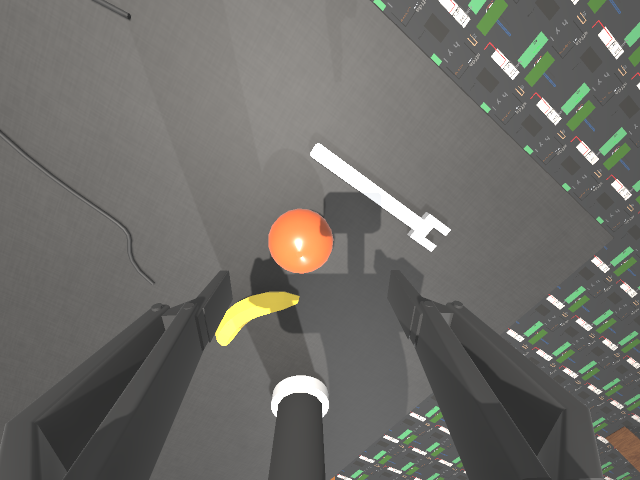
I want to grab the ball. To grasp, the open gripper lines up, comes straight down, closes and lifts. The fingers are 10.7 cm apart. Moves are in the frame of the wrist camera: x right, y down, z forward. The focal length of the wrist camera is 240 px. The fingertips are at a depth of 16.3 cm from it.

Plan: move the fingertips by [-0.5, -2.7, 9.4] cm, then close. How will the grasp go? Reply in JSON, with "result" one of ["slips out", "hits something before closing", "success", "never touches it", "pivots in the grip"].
{"result": "success"}

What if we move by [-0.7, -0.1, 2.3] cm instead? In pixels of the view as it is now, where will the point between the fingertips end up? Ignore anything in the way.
[302, 278]

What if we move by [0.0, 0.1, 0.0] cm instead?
[310, 286]

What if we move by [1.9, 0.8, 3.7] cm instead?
[335, 286]

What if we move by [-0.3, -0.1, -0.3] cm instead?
[305, 284]

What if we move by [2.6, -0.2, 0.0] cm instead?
[349, 281]

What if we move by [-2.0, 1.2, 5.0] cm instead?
[290, 287]

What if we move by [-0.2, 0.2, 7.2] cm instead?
[311, 272]

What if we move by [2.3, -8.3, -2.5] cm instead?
[348, 149]
